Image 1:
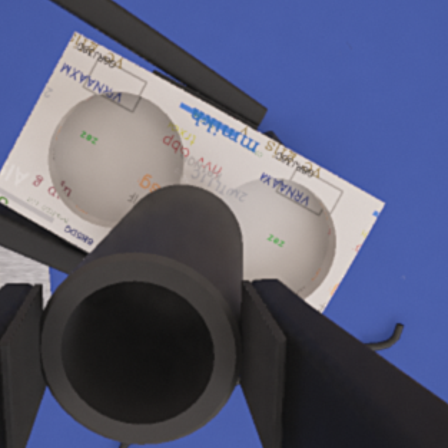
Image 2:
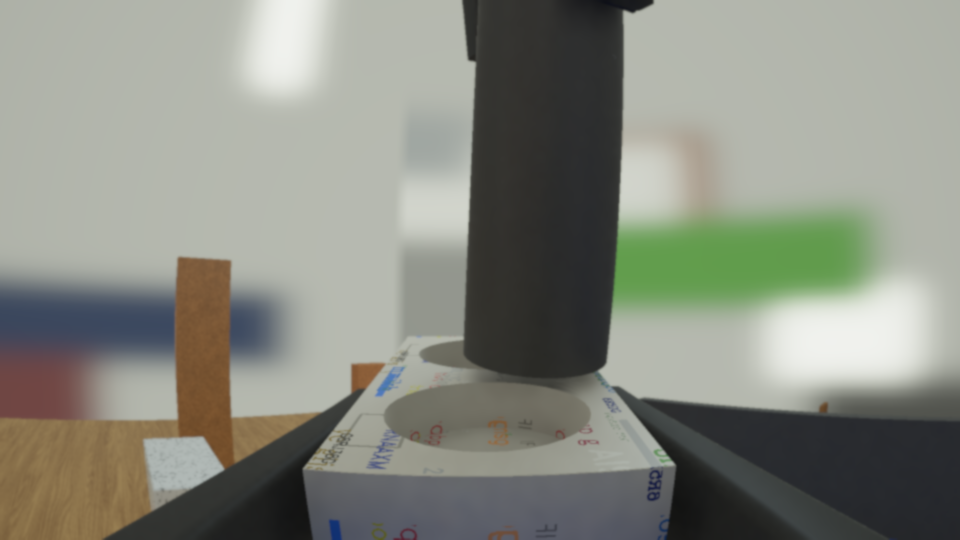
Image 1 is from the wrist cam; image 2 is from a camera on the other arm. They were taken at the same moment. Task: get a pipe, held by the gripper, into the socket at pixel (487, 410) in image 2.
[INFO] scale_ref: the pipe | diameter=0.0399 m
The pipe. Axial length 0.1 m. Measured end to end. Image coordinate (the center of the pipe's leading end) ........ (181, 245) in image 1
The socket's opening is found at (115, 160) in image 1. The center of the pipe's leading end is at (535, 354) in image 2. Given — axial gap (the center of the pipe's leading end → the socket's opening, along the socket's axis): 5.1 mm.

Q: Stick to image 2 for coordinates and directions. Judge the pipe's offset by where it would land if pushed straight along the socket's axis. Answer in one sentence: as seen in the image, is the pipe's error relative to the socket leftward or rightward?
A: Its error is rightward.
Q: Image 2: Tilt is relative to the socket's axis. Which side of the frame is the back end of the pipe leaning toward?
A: Right
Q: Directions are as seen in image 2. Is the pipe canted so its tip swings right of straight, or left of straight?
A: Left
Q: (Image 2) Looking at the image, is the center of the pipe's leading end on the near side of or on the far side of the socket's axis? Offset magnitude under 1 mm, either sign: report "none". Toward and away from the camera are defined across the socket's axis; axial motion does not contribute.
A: Far side
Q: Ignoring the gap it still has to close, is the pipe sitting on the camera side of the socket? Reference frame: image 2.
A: No
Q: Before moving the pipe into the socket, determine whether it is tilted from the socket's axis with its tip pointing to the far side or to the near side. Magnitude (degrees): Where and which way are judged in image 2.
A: 4° to the far side
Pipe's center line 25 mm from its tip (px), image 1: (173, 263)
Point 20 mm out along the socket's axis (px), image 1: (110, 165)
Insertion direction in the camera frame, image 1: [0.09, -0.02, 1.00]
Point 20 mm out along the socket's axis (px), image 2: (486, 320)
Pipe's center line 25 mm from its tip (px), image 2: (541, 264)
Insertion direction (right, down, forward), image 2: [0.01, 1.00, 0.06]
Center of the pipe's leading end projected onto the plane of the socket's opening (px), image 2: (535, 372)
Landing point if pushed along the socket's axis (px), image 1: (181, 242)
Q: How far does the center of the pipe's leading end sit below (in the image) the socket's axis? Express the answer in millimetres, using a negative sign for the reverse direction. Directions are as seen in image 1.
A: 26.9
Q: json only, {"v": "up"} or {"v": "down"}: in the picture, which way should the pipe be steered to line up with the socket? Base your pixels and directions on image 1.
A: {"v": "up"}
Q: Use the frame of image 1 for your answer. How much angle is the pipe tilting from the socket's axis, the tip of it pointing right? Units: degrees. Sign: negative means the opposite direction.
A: 5
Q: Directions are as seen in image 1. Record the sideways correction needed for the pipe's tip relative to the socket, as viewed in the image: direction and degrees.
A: Left, 5°
